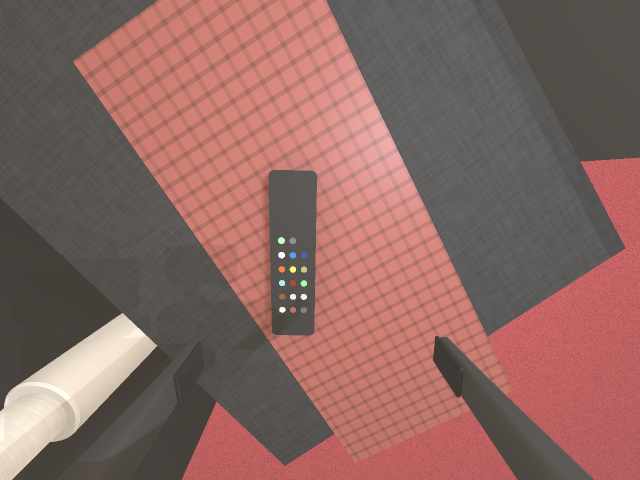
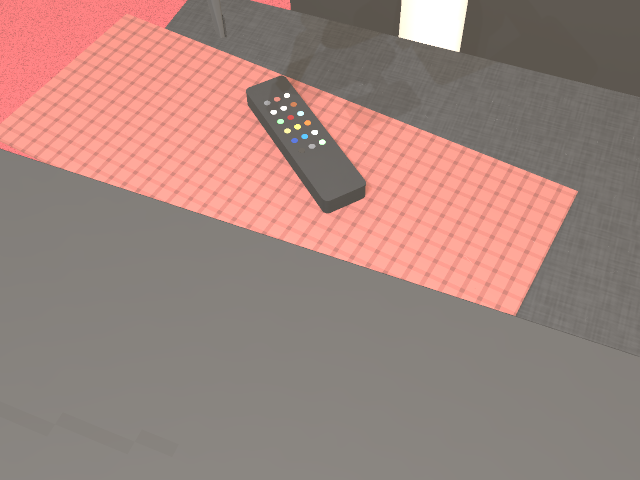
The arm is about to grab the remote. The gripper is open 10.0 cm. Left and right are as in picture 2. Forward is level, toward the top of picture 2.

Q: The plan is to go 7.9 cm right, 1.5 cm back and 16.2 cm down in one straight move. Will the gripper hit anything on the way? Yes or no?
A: No
